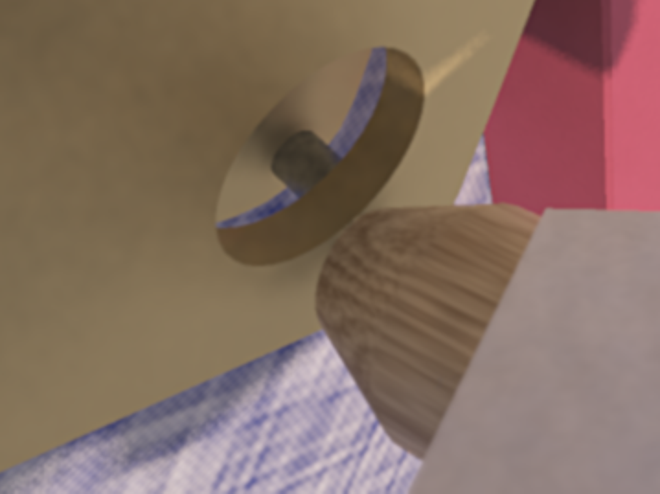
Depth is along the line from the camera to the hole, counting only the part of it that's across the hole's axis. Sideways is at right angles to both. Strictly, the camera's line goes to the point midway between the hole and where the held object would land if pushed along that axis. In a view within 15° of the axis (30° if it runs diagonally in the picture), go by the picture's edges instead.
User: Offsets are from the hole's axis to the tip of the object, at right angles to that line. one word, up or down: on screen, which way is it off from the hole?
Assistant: down
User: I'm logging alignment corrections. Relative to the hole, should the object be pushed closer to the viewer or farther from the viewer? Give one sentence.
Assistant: It should be pushed closer to the viewer.
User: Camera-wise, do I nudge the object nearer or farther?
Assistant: nearer
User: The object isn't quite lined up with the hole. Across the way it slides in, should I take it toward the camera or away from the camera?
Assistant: toward
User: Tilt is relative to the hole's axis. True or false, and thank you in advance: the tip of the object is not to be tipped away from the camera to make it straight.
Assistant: True
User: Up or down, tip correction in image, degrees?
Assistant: Up 12°
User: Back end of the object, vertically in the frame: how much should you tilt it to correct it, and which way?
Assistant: 12°, down
